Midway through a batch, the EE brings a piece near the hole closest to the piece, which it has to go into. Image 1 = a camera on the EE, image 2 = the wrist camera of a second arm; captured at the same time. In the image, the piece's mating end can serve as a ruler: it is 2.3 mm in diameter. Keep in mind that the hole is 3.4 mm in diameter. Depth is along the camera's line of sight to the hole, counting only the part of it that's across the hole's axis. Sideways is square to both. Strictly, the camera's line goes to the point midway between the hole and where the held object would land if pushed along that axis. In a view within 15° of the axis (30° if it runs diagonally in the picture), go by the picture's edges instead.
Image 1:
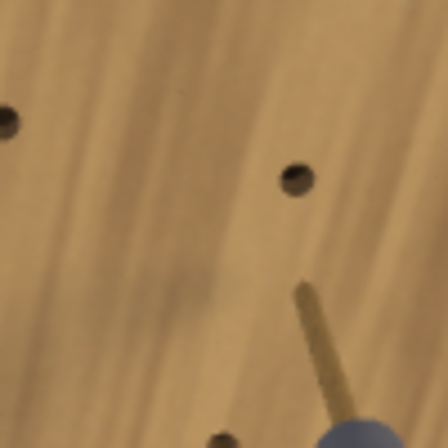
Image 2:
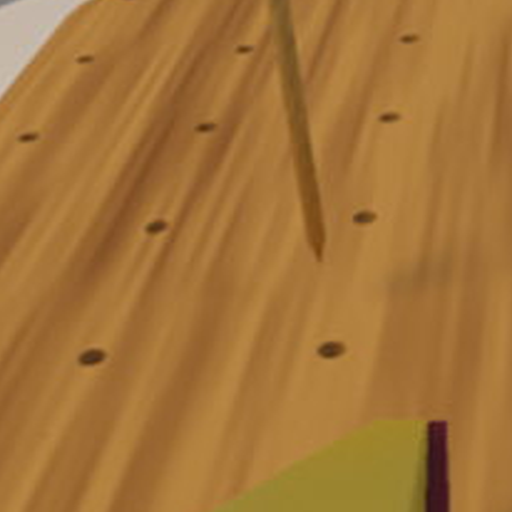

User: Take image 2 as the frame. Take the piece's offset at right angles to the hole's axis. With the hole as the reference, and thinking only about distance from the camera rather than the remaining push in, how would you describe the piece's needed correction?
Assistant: Closer to the camera
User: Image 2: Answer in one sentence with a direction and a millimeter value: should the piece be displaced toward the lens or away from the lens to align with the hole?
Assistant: It should be displaced 8 mm toward the lens.
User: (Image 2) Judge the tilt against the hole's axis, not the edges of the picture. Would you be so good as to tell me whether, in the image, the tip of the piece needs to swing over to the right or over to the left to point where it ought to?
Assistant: It needs to swing 2° over to the right.
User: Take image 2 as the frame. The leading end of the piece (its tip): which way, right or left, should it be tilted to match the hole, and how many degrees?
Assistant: Right, 2°
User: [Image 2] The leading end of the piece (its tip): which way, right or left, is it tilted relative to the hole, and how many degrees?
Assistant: Left, 2°
